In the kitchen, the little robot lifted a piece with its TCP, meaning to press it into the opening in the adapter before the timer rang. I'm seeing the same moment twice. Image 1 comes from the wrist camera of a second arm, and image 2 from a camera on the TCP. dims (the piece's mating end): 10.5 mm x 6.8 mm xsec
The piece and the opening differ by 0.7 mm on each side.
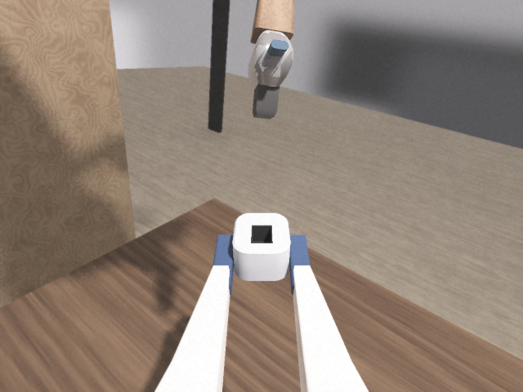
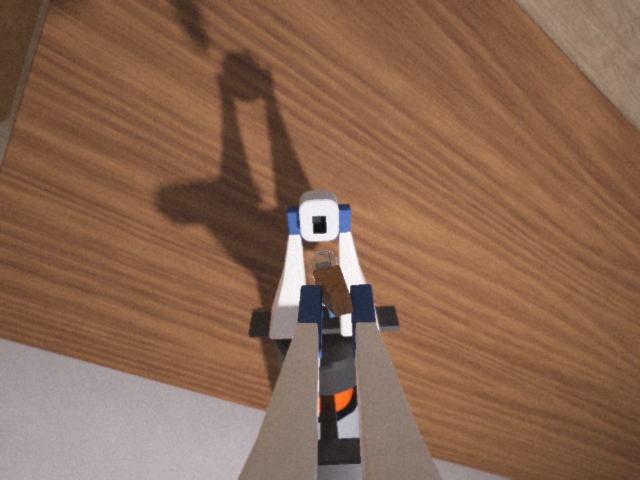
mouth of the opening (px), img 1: (261, 233)
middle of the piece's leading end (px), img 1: (263, 116)
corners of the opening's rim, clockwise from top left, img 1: (252, 225), (271, 225), (271, 242), (251, 242)
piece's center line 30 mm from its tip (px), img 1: (272, 21)
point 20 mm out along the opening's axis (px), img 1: (261, 193)
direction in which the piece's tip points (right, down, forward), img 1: [-0.09, 0.99, 0.14]
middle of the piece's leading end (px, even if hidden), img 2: (323, 271)
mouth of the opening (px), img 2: (319, 224)
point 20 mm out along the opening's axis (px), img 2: (320, 240)
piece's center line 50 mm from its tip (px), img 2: (338, 297)
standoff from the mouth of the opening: 50.5 mm
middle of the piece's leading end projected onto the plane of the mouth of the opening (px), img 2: (320, 227)
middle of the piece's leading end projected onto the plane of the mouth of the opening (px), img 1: (263, 236)
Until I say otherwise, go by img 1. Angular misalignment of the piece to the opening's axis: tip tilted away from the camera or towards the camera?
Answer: towards
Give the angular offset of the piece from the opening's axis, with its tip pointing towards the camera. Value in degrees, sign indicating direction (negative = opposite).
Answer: 23
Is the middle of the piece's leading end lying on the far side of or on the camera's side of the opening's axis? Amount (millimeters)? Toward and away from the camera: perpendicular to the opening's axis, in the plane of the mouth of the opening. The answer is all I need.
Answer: camera's side, 1.6 mm
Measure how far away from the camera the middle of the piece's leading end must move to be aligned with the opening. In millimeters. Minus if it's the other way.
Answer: 1.6
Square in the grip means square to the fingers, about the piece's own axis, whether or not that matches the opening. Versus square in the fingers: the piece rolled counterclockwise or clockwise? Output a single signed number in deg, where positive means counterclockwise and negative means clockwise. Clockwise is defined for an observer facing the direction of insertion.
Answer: 10
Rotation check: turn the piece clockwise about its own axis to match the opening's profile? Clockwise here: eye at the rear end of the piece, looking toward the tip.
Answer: yes
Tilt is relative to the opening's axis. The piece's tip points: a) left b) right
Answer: a
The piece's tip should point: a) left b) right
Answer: b
